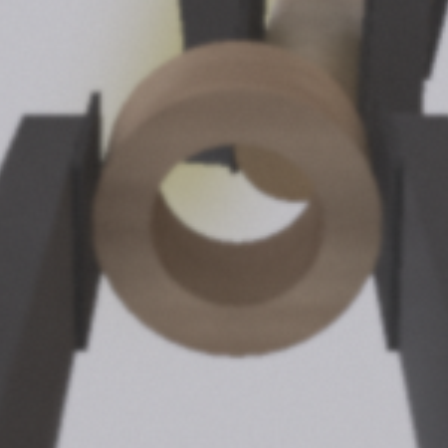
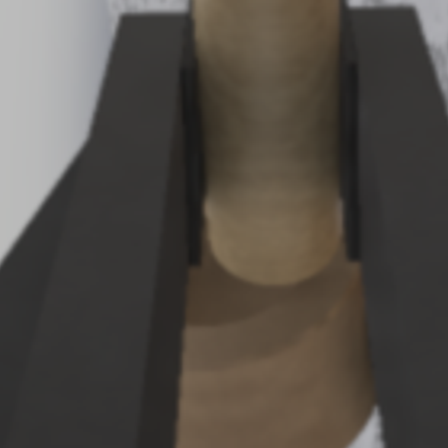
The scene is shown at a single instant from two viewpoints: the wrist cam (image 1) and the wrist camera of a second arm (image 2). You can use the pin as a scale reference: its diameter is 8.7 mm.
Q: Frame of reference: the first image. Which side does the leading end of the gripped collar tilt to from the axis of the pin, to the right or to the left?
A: left
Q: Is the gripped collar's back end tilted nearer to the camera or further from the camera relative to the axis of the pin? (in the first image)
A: nearer
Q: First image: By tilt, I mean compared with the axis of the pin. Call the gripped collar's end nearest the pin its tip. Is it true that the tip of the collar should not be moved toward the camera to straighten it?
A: No
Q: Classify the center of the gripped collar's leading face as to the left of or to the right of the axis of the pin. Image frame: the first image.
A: left
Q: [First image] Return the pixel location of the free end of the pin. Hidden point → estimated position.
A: [293, 152]
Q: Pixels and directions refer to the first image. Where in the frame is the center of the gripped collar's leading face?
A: [237, 167]
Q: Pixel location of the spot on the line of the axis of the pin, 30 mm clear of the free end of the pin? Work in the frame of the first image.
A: [240, 404]
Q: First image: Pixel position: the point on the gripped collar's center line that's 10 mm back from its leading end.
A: [237, 219]
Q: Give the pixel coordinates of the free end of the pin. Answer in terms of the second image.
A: [275, 233]
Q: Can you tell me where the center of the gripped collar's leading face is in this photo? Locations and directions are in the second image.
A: [220, 266]
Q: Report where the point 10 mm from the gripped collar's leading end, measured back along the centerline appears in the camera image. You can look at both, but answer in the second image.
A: [245, 375]
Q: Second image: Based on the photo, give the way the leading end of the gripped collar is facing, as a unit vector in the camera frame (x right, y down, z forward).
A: [-0.15, -0.86, -0.49]
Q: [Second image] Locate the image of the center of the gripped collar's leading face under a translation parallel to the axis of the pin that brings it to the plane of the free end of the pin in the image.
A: [218, 237]
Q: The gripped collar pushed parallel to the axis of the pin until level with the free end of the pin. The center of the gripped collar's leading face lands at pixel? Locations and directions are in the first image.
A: [242, 147]
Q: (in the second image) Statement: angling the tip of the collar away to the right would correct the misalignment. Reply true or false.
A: true
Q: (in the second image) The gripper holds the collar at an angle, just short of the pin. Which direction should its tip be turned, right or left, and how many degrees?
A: Right, 7 degrees
